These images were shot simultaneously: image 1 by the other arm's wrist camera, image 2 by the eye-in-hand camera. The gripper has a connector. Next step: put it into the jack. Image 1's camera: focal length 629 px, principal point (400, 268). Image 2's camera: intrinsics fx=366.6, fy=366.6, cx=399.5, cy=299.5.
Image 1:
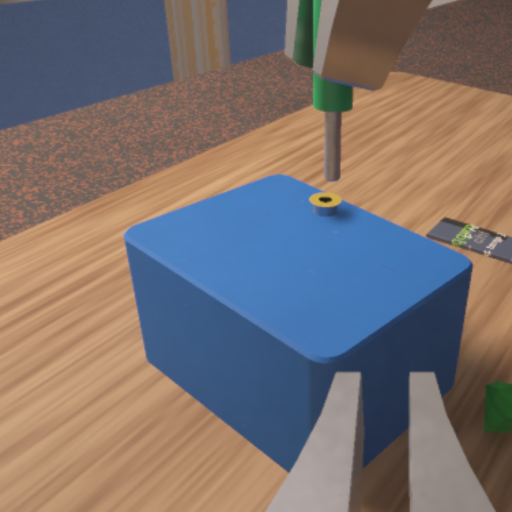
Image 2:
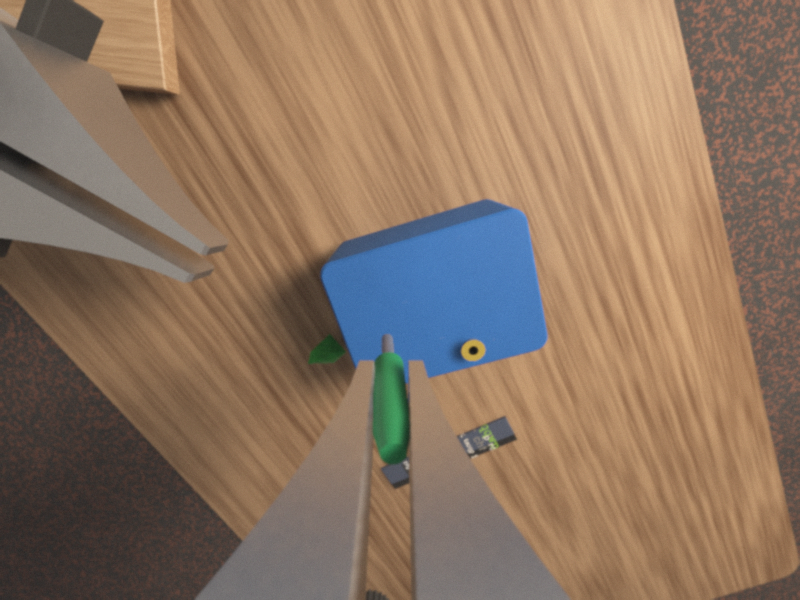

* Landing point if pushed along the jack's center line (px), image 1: (330, 268)
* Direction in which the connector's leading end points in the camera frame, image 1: [-0.06, 0.87, 0.48]
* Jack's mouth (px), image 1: (325, 199)
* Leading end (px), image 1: (332, 179)
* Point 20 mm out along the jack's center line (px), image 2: (483, 375)
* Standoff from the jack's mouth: 0.0260 m
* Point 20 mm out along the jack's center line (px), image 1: (326, 141)
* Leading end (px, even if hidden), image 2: (387, 338)
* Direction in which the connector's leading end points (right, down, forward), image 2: [-0.06, -0.37, 0.93]
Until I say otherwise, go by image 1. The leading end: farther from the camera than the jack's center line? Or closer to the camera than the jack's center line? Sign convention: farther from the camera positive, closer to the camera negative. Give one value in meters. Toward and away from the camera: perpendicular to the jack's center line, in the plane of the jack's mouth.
-0.0411
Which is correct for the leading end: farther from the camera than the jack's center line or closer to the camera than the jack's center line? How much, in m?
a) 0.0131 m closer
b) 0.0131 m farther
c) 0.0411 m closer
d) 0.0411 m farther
c
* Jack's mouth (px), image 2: (473, 350)
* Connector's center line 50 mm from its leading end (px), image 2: (392, 440)
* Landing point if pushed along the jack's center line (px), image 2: (389, 310)
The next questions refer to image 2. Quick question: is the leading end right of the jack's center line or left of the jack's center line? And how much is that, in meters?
Left, 0.0320 m
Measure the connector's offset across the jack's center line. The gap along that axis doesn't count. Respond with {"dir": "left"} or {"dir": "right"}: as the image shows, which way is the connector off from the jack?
{"dir": "left"}
